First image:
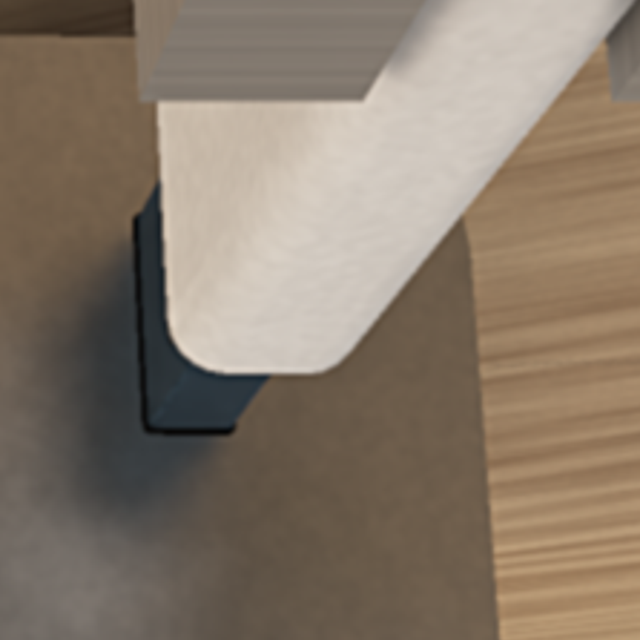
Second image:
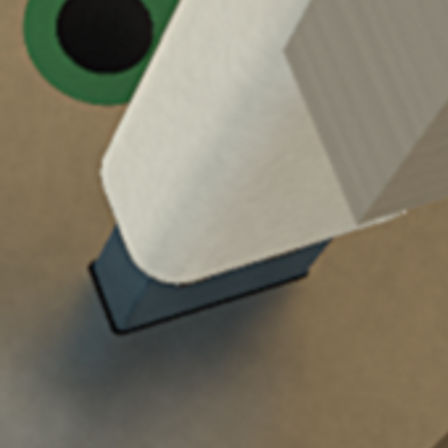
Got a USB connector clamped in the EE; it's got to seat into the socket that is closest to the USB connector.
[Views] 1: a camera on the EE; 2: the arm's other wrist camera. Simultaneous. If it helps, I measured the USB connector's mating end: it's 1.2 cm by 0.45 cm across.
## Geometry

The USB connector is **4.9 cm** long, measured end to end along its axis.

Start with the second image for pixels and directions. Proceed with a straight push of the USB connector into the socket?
Yes. It's lined up and straight, so push it straight in.
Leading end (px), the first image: [184, 320]
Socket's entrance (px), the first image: [183, 323]
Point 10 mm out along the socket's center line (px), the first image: [240, 236]
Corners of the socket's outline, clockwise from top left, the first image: [131, 212], [224, 213], [236, 436], [141, 435]
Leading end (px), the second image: [200, 268]
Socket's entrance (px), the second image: [198, 269]
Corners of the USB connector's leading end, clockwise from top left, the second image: [91, 263], [281, 204], [309, 273], [118, 332]
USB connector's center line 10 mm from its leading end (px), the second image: [248, 195]
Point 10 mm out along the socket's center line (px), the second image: [246, 197]
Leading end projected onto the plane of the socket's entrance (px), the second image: [199, 269]
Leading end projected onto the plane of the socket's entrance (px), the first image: [184, 322]
